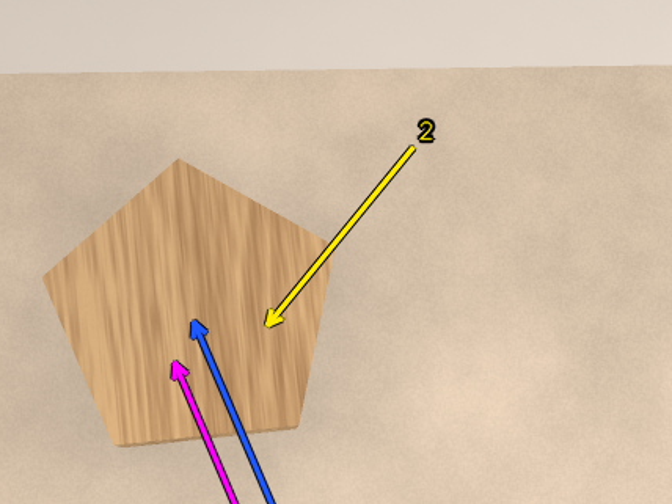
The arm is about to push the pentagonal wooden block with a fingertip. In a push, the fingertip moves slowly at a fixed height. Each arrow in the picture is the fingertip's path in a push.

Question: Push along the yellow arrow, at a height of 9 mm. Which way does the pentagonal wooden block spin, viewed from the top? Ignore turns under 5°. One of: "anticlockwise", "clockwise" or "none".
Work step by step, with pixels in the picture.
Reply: The push goes from (412, 148) to (268, 324).
In the picture, it goes mostly down.
The center of mass is at (195, 315).
The push's line passes right of the center of mass.
Pushing down, right of the center of mass, turns it clockwise.
Answer: clockwise
